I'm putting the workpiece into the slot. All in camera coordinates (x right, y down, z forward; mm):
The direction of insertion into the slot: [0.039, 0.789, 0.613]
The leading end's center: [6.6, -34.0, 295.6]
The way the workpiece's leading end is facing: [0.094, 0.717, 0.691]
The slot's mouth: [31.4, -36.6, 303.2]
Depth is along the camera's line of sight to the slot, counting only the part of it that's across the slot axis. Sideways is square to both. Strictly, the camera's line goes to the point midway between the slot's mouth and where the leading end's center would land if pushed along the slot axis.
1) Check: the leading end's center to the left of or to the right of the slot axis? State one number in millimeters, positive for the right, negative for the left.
-24
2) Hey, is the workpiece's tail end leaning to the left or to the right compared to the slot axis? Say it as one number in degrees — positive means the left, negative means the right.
+3
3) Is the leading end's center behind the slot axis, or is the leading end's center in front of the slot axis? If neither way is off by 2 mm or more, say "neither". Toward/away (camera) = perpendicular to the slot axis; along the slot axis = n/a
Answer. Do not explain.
In front
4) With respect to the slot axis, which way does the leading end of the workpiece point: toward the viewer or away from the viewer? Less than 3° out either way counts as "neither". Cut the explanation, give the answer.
Away
